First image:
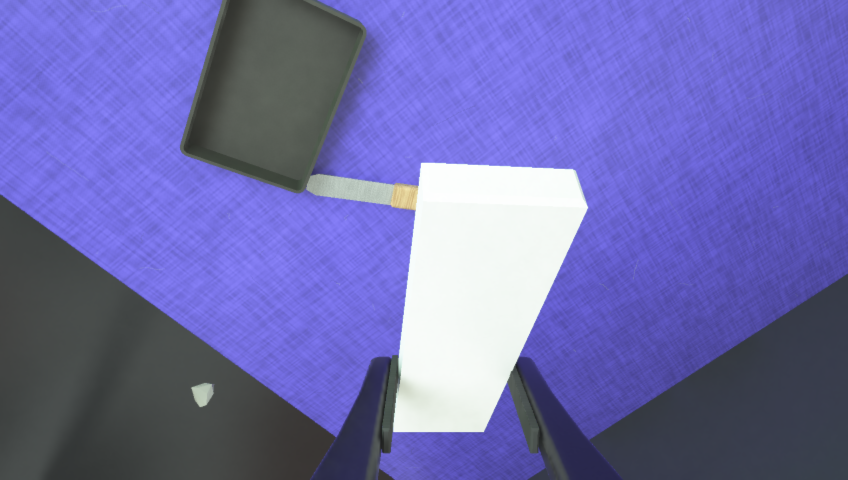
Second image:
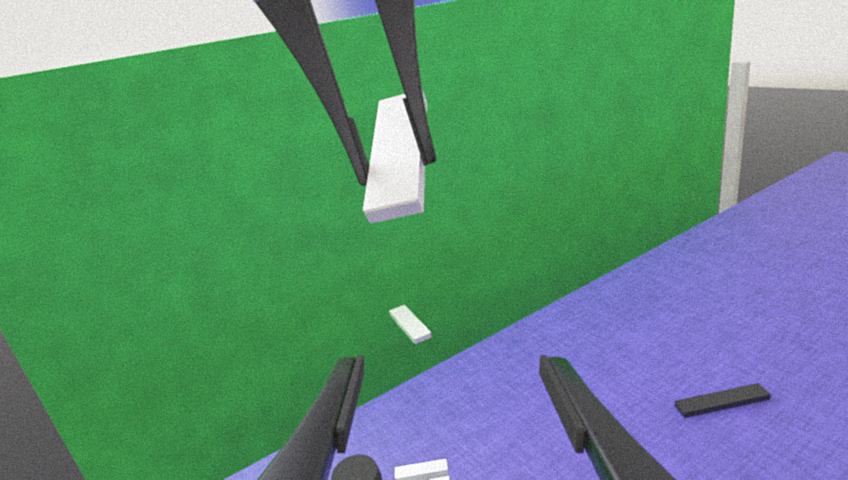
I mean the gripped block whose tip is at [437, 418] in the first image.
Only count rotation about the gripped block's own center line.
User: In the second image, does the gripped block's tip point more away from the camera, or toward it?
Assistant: toward

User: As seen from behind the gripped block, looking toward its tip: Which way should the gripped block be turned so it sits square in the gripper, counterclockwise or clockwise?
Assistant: clockwise

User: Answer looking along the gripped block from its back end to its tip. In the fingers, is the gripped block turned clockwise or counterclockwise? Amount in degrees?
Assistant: 2.1 degrees counterclockwise
